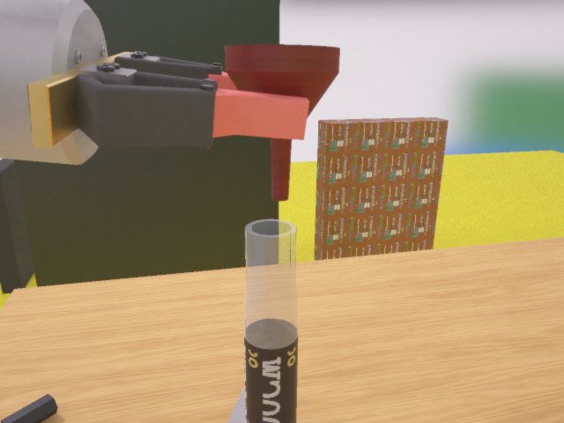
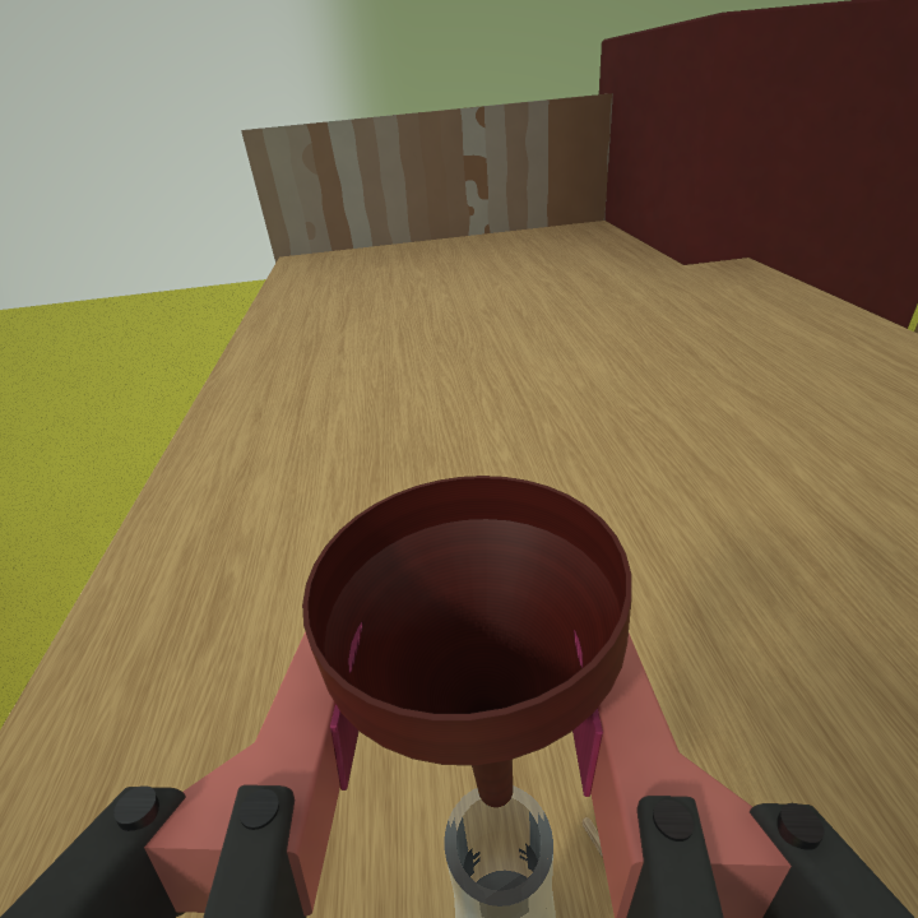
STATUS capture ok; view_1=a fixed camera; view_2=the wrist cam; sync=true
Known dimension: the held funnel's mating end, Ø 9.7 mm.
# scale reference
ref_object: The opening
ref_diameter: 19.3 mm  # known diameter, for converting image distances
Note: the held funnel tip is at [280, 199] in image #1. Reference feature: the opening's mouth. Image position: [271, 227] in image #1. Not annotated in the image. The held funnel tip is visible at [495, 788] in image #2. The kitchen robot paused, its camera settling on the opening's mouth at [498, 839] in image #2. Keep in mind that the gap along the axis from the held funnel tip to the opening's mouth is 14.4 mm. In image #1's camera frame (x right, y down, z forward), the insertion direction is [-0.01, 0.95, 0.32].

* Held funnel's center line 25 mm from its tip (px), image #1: [281, 145]

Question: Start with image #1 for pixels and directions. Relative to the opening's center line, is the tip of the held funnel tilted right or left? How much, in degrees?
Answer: 1° left

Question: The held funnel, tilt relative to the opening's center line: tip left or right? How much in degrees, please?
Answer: 1° left
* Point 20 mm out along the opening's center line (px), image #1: [270, 187]
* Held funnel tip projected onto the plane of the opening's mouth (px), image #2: [498, 818]
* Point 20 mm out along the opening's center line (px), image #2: [494, 798]
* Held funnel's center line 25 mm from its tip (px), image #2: [486, 724]
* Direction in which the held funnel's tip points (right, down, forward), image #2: [0.11, 0.82, 0.56]
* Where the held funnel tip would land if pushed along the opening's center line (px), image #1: [280, 227]

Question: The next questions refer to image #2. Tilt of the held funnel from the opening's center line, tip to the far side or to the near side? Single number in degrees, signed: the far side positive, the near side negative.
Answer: -1

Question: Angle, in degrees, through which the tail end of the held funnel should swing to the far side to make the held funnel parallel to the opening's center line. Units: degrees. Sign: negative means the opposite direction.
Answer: -1
